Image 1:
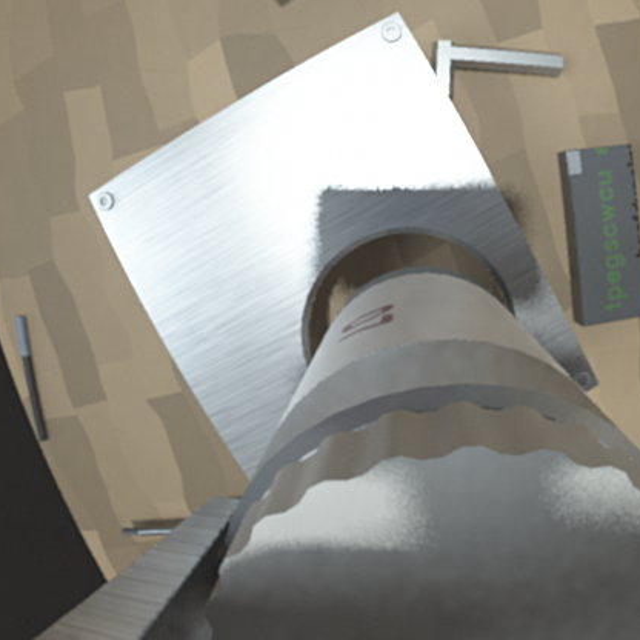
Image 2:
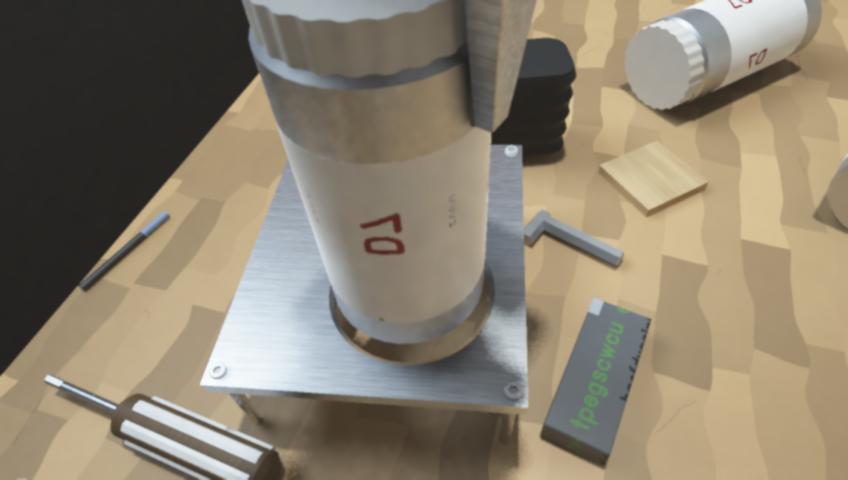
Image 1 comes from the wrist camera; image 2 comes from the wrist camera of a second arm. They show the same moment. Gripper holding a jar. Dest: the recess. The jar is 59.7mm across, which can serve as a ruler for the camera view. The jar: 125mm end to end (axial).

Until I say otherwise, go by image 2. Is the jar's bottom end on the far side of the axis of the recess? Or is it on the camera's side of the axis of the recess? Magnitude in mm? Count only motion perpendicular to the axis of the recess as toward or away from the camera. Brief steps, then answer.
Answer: Image 2: leading end at (409, 279), recess at (411, 288)
Image 1: leading end at (422, 362), recess at (409, 335)
Let g be the gap along the axis, d the offset away from image 2's camera, and s the offset to the right in image 2
s ≈ -0.5 mm
In image 2 it looks 3.5 mm out along the axis: 0.57 g + 0.82 d = 3.5
In image 1 it looks 8.4 mm out along the axis: 0.24 g - 0.77 d - 0.6 s = 8.4
Solving: g = 14.7 mm, d = -5.9 mm
Final answer: 5.9 mm to the camera's side
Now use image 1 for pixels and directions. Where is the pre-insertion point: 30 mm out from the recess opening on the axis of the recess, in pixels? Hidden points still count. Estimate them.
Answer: (411, 360)
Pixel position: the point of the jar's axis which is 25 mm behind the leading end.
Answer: (425, 388)
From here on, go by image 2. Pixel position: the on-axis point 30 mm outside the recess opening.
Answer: (405, 245)
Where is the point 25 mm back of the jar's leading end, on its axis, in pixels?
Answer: (403, 240)
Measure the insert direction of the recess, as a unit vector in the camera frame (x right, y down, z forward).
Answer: [0.05, 0.64, 0.77]
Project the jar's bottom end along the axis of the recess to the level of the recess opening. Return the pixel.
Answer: (412, 300)
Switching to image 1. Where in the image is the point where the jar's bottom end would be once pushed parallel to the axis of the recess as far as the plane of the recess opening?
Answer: (420, 349)
